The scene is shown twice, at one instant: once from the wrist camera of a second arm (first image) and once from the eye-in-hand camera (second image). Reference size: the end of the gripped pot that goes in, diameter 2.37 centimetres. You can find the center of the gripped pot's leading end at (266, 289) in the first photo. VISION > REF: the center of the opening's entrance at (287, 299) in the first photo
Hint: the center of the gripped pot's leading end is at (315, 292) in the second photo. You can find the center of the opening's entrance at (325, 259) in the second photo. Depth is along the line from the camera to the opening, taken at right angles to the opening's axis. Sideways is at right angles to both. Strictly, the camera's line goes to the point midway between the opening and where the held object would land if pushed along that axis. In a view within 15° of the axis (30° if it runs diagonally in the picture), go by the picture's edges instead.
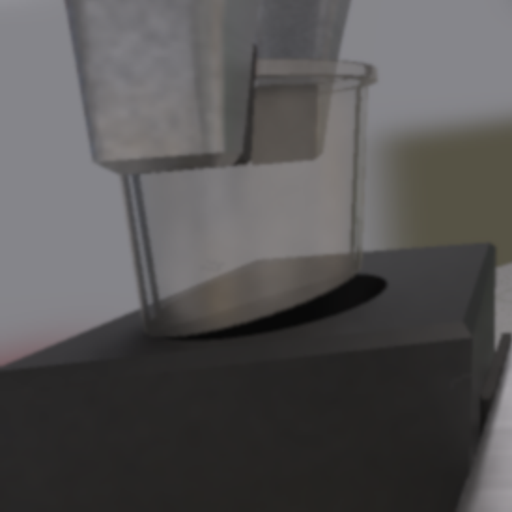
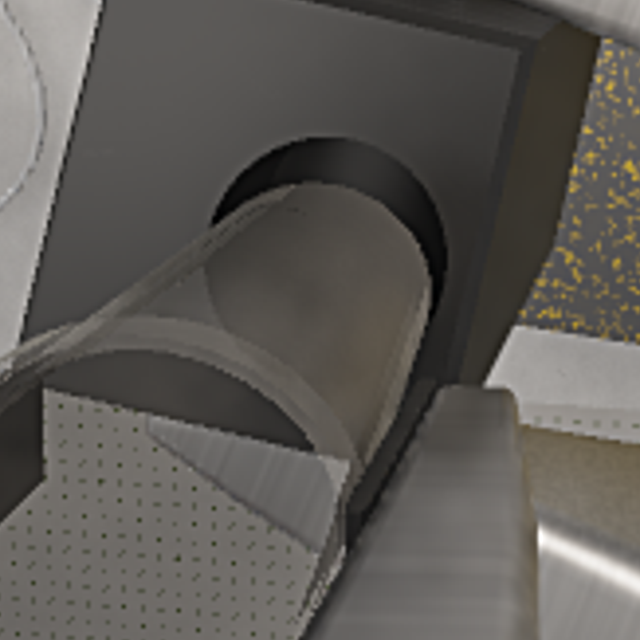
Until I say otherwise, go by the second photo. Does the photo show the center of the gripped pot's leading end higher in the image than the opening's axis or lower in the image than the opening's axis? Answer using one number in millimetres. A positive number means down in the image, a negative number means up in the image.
1.7

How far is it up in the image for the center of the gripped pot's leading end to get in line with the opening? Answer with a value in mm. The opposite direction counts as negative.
1.7

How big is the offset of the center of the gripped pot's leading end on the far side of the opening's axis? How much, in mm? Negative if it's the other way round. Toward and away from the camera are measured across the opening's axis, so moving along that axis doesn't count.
2.0

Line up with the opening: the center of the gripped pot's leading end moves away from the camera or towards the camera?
Towards

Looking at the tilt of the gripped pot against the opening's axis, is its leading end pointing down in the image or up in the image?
Up
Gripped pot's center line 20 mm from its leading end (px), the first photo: (259, 148)
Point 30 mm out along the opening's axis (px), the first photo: (307, 92)
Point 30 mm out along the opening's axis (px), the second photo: (131, 439)
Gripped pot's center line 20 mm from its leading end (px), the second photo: (211, 436)
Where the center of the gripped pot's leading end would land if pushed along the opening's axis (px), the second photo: (323, 284)
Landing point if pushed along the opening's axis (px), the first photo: (265, 302)

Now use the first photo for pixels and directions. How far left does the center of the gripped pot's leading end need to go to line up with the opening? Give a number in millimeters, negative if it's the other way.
-2.5

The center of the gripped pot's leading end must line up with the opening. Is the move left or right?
Right
